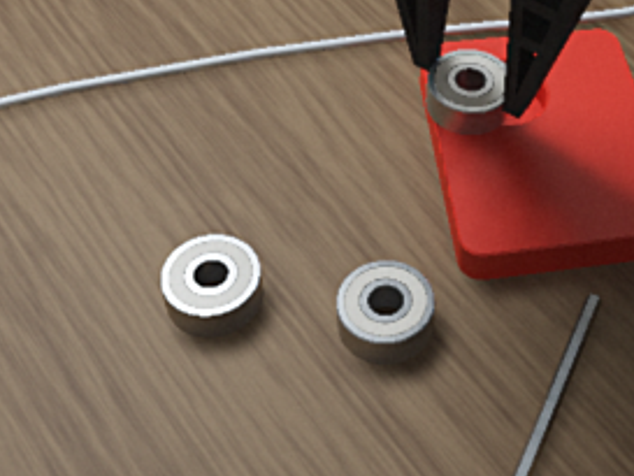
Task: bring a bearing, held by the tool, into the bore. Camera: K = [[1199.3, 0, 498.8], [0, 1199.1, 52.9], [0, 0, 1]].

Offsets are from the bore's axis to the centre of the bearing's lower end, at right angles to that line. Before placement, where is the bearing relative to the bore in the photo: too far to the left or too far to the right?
It's too far to the left.
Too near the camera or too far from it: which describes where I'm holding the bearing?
Too near the camera.
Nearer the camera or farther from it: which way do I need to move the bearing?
Farther from it.
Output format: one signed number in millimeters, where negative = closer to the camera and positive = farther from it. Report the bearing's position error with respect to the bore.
-5
